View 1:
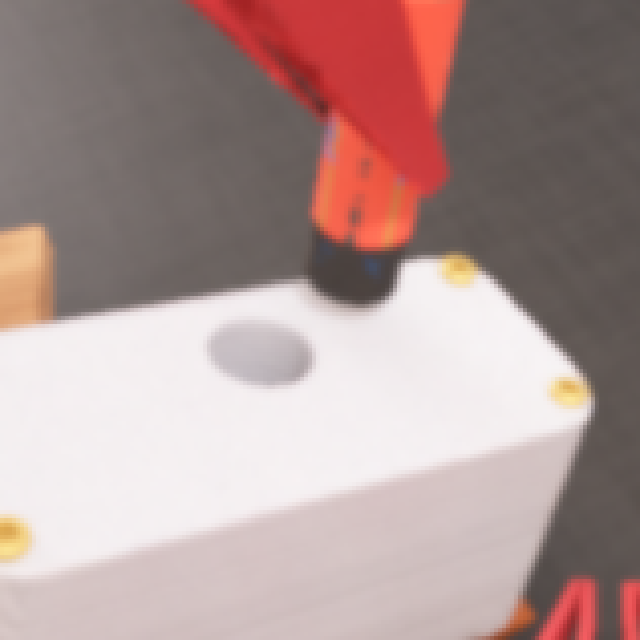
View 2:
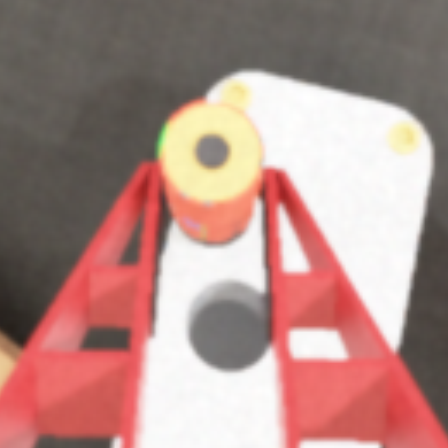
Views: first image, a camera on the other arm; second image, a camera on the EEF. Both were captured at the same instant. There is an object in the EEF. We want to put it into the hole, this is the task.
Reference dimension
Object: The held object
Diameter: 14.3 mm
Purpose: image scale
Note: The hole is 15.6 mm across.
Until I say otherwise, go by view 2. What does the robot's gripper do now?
Tilt the object's back end 2° toward the top of the picture, pivoting on its tip. Shift the object 0.2 cm right and 1.9 cm toward the bottom of the picture. Then push it straight in.
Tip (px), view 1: [351, 279]
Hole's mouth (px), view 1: [261, 351]
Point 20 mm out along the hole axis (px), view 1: [283, 235]
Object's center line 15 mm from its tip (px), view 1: [367, 196]
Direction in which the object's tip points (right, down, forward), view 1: [-0.24, 0.78, 0.58]
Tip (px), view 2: [213, 206]
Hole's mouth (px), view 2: [230, 325]
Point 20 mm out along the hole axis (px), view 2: [231, 312]
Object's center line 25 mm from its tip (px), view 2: [213, 182]
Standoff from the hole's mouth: 0.4 cm
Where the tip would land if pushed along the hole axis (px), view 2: [213, 211]
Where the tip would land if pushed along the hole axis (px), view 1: [346, 300]
